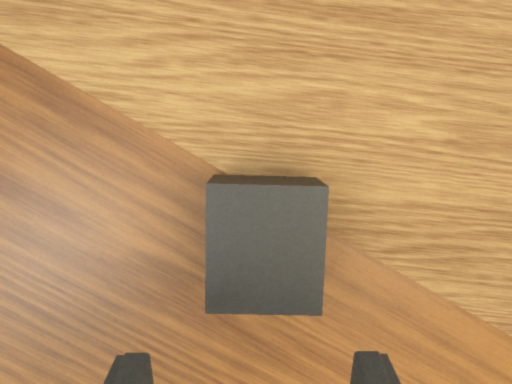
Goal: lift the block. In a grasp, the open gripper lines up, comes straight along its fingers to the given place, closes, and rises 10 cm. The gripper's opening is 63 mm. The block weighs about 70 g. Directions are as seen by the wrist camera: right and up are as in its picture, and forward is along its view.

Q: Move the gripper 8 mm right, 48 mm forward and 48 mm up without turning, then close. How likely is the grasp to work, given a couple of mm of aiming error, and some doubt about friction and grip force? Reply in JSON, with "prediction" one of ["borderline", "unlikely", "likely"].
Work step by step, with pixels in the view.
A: Open fingertips: (200, 213) and (343, 213)
Their height above the table: 10 mm
Way in: clear.
The fingers overlap it by 24 mm from their tips.
Width at the pads: 47 mm
Once gripped, the pads press on it head-on.
Weight: about 70 g
Center of mass: (264, 240)
The pads can hold that.
Answer: {"prediction": "likely"}
